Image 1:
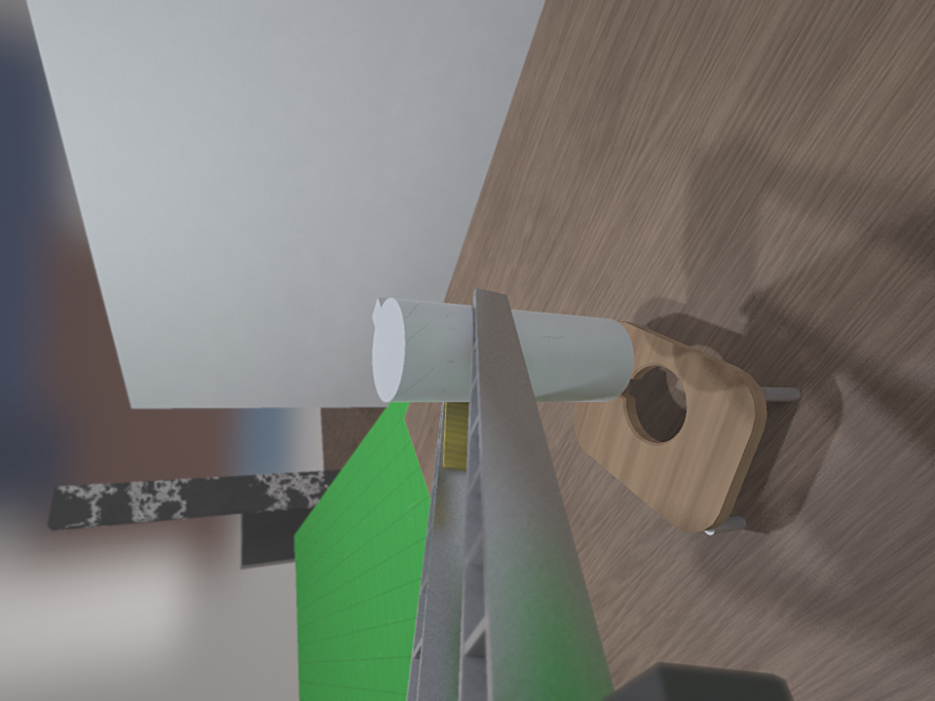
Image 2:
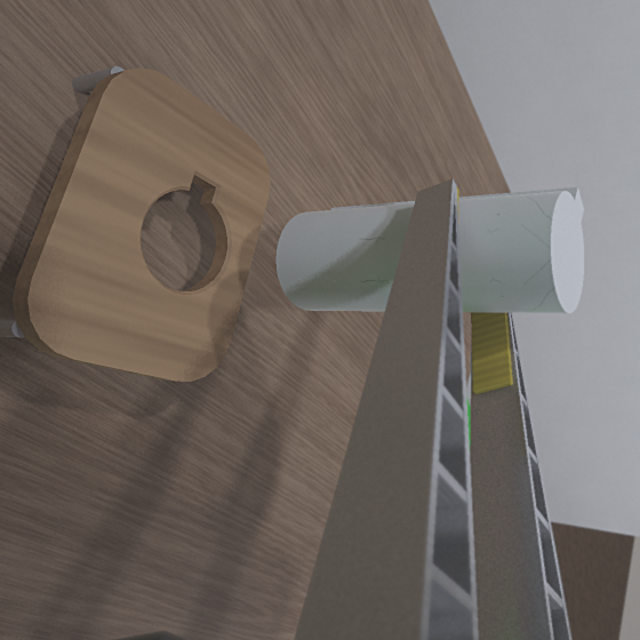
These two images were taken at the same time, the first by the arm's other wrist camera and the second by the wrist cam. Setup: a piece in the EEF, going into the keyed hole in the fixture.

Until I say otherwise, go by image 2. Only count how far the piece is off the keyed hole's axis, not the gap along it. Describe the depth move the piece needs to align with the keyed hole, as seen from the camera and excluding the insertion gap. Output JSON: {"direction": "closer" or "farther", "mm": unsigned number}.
{"direction": "closer", "mm": 16.7}

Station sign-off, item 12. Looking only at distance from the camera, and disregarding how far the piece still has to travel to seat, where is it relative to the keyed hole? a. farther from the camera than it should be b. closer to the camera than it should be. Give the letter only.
a

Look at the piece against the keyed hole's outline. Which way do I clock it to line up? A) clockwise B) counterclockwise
B

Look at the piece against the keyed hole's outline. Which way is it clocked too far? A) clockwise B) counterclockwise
A

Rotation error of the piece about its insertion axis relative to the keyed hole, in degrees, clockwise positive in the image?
+23

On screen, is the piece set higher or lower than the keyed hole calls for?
lower

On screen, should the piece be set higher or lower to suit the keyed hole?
higher

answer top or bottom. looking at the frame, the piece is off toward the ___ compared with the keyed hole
bottom
